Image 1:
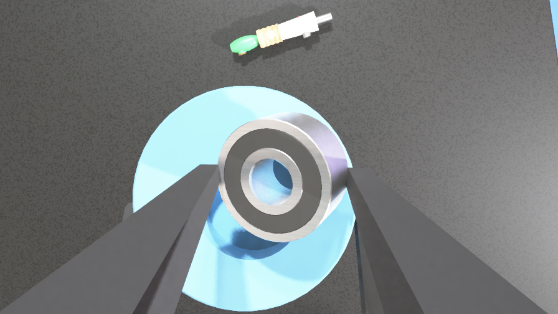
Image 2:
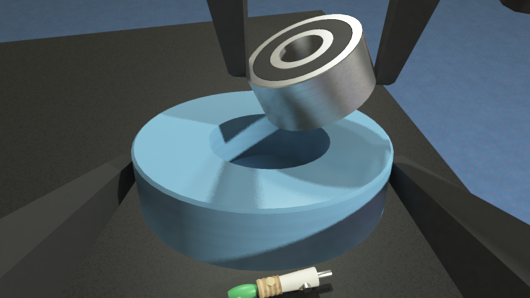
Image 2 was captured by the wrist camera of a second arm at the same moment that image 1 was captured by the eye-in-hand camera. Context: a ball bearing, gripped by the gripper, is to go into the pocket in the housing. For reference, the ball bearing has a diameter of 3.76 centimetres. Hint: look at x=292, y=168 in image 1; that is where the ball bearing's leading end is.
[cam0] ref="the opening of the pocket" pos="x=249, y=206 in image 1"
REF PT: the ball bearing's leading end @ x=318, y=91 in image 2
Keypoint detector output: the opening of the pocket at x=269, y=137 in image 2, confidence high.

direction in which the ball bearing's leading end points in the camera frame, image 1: [0.42, -0.21, 0.88]
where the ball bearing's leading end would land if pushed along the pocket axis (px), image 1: x=292, y=168
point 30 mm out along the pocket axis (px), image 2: x=270, y=40
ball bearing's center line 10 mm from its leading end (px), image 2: x=308, y=66
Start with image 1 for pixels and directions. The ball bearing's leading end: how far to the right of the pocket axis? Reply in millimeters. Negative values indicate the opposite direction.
15.2
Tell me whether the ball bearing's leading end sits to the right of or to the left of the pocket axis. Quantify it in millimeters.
15.2 mm right
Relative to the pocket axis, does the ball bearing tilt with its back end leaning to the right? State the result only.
no
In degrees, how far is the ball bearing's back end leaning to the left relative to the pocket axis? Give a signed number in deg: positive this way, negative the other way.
23
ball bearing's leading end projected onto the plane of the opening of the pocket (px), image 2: x=315, y=121
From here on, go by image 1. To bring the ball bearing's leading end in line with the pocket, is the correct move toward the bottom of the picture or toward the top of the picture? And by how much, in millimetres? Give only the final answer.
13.6 mm down
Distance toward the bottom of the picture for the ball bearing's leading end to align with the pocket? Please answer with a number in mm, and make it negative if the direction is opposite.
13.6
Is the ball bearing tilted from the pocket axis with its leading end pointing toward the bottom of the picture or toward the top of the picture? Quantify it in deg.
13 degrees up
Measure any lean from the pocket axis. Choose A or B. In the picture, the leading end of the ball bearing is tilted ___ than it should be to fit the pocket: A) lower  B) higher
B
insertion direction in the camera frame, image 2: [-0.01, 0.88, 0.48]
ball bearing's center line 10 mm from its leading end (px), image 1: x=279, y=176
